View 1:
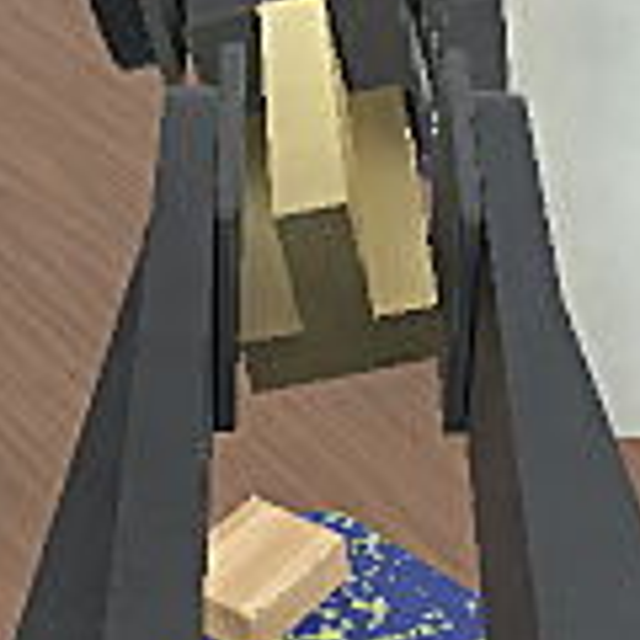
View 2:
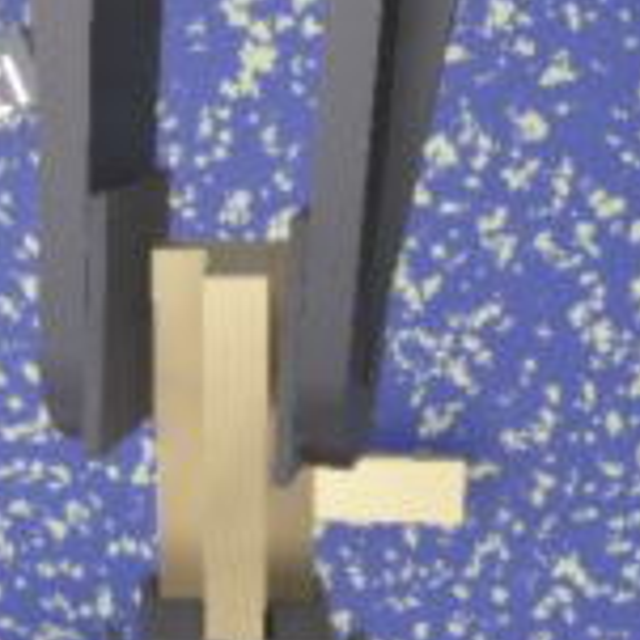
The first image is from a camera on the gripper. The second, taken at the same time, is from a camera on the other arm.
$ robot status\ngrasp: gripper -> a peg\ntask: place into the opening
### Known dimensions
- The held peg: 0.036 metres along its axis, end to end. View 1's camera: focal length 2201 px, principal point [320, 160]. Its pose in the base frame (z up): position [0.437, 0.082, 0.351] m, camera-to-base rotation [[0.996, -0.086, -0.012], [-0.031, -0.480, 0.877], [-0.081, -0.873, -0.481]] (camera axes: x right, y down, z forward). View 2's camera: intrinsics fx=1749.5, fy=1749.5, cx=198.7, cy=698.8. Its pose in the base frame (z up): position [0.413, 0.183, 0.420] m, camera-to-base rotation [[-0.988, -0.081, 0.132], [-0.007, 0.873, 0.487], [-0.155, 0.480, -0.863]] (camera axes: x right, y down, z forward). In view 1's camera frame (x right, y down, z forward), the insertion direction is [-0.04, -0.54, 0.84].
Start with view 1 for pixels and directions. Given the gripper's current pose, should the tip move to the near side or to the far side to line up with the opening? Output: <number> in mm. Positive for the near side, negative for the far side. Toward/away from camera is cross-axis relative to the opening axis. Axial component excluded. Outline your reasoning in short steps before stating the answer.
View 1: tip at [308, 74], opening at [313, 91]
View 2: tip at [235, 610], opening at [235, 606]
Let g be the gap along the axis, d the offset away from view 1's camera, and s the offset to the right in view 1
s ≈ -0.3 mm
In view 1 it looks -1.6 mm out along the axis: 0.52 g + 0.85 d = -1.6
In view 2 it looks -0.4 mm out along the axis: 0.93 g + 0.37 d + 0.06 s = -0.4
Solving: g = 0.4 mm, d = -2.2 mm
So: -2.2
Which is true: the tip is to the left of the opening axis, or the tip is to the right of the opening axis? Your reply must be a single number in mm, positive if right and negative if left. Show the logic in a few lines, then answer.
Tip at [308, 74], opening at [313, 91]
Gap along the axis ≈ 0.5 mm
Pushed straight in, it lands at [308, 71]
Its miss has a component of 3.3 px left
Scale that way ≈ 10.82 px/mm
Offset = 3.3 / 10.82 = 0.3 mm
So: -0.3
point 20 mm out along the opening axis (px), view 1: [321, 213]
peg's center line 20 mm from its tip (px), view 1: [320, 187]
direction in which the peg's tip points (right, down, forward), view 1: [-0.05, -0.51, 0.86]
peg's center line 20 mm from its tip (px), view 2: [236, 422]
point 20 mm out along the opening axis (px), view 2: [241, 418]
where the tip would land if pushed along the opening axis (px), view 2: [235, 614]
